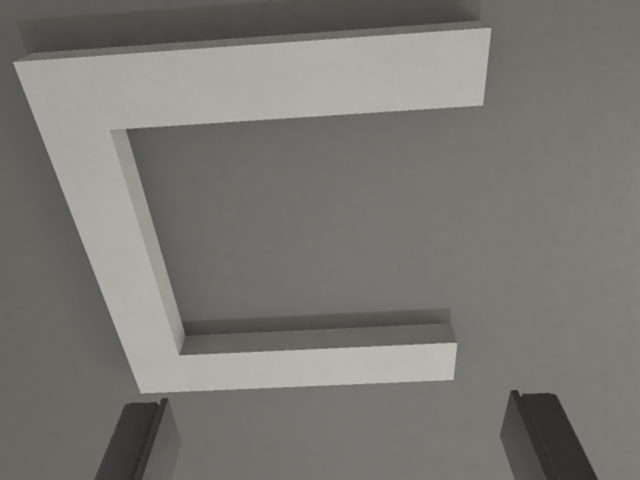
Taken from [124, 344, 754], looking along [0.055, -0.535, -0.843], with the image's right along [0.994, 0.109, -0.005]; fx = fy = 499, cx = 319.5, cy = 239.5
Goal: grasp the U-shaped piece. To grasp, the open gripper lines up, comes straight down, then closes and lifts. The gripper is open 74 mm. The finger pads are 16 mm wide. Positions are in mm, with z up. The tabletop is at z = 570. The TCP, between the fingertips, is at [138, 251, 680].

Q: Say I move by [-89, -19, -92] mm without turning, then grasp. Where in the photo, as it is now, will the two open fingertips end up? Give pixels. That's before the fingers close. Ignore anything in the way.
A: [6, 237] and [193, 231]

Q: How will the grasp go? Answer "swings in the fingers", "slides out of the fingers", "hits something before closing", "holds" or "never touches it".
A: never touches it

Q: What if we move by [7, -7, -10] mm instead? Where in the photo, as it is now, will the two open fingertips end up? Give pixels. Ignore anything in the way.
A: [214, 408] and [509, 401]

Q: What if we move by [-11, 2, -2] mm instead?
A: [130, 401] and [457, 393]
